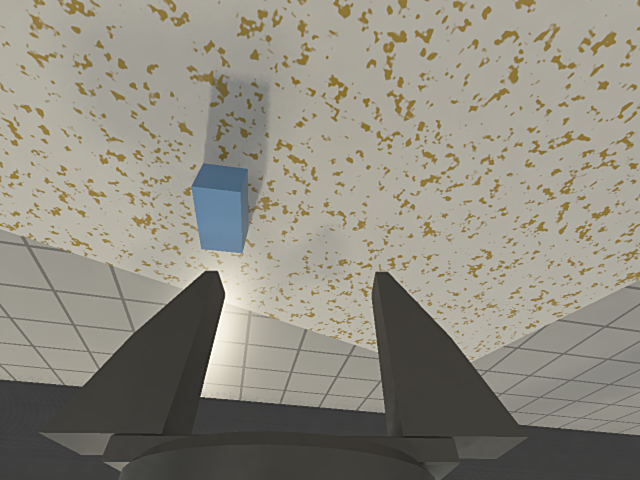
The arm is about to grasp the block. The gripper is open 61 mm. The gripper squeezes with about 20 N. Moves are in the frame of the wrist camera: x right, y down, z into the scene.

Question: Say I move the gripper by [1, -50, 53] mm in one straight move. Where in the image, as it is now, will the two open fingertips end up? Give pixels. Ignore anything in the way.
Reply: [251, 180] and [359, 181]

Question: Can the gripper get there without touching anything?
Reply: No.

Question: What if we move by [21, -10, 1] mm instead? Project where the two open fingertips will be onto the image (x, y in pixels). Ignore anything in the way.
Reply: [274, 257] and [424, 258]

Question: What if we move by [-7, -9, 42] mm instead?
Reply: [232, 254] and [346, 254]
